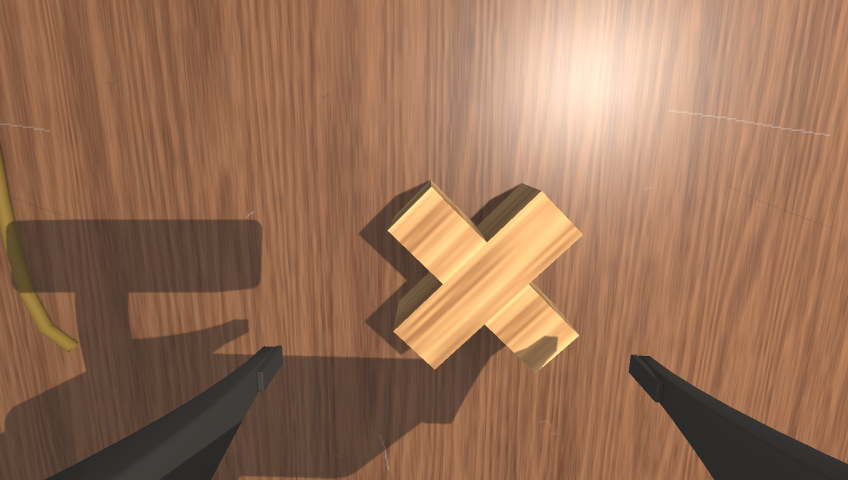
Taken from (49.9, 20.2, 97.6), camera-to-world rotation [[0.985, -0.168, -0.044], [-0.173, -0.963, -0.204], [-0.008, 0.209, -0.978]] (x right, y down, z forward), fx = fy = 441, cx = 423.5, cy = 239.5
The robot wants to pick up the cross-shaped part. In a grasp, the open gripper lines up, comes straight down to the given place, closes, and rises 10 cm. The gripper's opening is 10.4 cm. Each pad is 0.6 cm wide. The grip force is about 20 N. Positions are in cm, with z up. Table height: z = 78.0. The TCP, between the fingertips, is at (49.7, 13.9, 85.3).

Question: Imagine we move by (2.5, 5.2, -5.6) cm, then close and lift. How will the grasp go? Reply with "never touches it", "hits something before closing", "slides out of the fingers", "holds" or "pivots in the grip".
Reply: never touches it

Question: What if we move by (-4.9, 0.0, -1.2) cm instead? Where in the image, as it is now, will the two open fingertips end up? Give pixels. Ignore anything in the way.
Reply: (150, 361) and (464, 369)

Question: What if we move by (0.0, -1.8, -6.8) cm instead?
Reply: (339, 320) and (565, 326)

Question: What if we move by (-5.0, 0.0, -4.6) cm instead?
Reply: (200, 321) and (455, 327)

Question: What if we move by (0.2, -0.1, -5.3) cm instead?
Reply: (328, 297) and (576, 303)

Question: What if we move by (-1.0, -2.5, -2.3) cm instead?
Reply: (292, 391) and (578, 398)

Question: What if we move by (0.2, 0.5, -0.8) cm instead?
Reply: (294, 327) and (624, 335)

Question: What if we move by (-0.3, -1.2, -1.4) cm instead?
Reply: (294, 367) and (602, 375)
